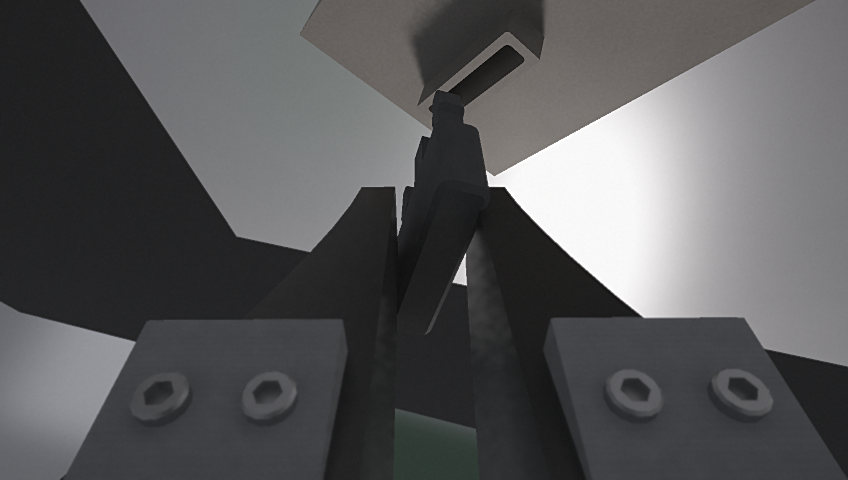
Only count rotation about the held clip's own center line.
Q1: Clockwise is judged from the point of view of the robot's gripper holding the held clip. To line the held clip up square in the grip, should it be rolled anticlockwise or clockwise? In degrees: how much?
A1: anticlockwise, 16°
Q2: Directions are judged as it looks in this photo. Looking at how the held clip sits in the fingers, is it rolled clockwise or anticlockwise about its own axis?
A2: clockwise
